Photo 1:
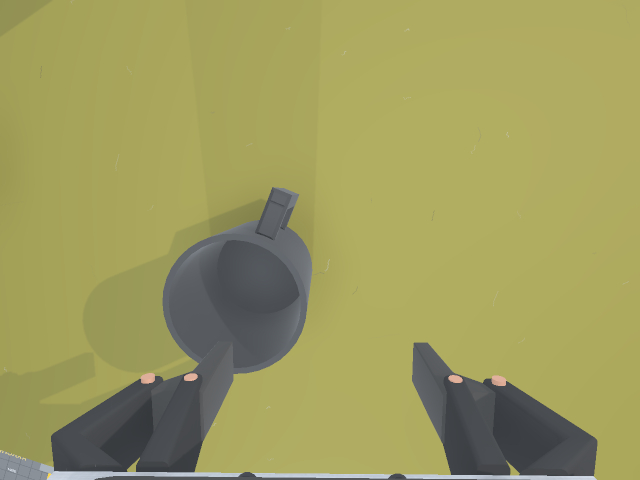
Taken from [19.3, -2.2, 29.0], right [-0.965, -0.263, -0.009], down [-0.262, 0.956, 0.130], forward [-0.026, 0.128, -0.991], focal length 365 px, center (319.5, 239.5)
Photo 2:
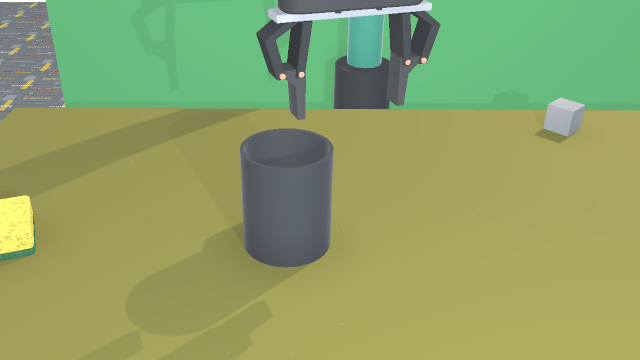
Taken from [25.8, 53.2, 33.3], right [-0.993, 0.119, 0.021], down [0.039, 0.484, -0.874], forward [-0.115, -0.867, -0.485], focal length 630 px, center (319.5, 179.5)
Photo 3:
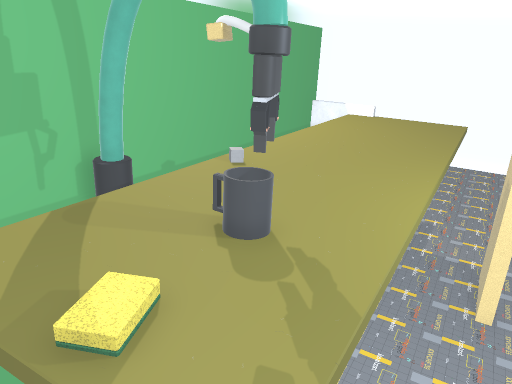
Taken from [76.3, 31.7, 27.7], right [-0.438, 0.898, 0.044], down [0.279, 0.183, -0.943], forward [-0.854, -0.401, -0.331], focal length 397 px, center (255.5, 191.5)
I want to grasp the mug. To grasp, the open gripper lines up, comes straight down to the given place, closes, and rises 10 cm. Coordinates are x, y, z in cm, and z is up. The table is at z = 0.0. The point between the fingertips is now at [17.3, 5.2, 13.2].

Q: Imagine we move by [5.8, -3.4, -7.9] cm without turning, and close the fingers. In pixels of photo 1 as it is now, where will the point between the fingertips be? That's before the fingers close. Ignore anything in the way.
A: [251, 235]

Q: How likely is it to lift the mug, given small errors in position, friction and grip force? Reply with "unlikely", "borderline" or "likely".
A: likely
